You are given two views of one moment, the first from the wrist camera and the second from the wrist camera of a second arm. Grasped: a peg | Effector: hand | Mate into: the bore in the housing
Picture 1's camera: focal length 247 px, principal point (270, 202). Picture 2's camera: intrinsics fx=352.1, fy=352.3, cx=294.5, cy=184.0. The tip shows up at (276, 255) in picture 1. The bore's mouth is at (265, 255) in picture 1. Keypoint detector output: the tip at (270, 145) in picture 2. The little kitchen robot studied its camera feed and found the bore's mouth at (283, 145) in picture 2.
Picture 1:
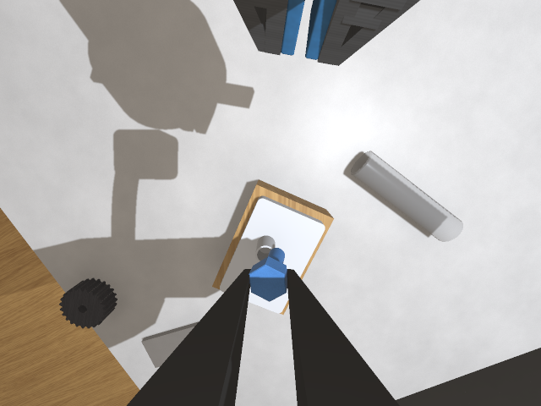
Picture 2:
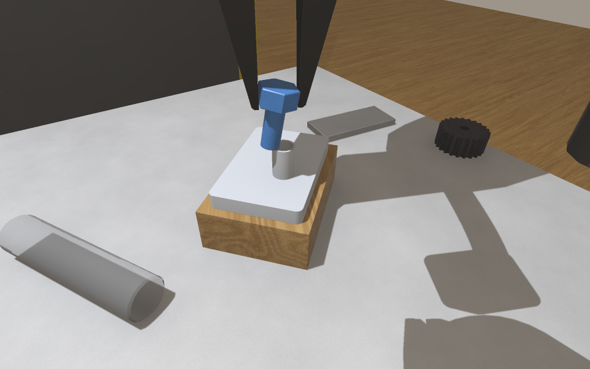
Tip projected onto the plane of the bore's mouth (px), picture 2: (270, 147)
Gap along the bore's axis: 1.1 mm
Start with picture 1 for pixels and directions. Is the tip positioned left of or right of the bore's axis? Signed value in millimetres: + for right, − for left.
+8.3
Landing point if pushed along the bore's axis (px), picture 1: (276, 254)
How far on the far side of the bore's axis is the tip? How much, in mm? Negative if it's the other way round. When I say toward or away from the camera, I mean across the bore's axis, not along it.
-0.6
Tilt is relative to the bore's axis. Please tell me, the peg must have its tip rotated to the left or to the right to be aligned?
To the left.
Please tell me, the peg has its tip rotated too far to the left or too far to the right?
Too far to the right.
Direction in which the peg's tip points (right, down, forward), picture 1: [0.17, -0.24, 0.95]
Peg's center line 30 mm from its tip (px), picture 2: (277, 98)
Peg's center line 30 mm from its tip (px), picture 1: (269, 277)
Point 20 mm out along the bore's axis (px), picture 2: (283, 115)
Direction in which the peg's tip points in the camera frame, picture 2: [-0.18, 0.81, 0.56]
